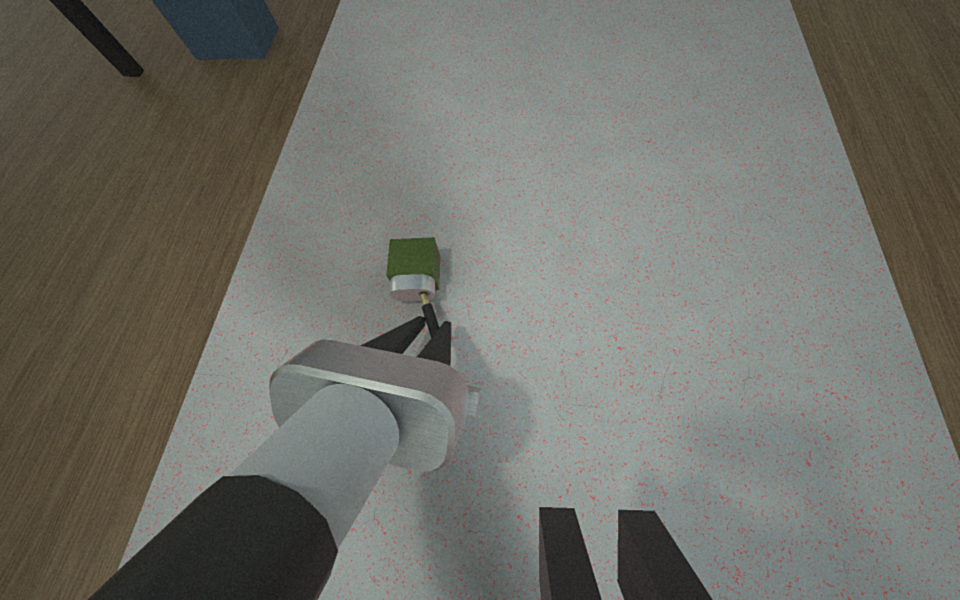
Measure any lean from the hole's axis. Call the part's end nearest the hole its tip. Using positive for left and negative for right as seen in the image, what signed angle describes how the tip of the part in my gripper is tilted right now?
18°
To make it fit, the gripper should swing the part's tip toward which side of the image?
Right
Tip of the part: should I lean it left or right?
Right.
